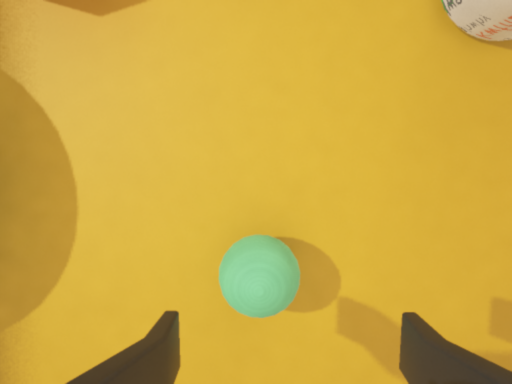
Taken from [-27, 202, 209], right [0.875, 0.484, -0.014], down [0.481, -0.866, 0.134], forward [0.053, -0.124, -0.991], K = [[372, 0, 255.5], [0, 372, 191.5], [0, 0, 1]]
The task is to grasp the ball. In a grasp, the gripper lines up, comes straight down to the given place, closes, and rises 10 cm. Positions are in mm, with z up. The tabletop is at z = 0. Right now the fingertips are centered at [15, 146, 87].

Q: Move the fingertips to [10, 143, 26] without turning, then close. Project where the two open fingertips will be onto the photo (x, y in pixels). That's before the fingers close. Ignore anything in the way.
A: [194, 278] and [344, 279]

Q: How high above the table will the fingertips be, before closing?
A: 26 mm

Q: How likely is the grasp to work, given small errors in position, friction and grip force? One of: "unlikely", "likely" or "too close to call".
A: likely

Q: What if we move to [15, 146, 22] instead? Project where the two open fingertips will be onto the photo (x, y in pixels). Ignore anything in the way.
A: [206, 274] and [354, 275]

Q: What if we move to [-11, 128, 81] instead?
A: [98, 338] and [307, 340]

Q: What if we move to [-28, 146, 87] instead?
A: [69, 281] and [291, 282]
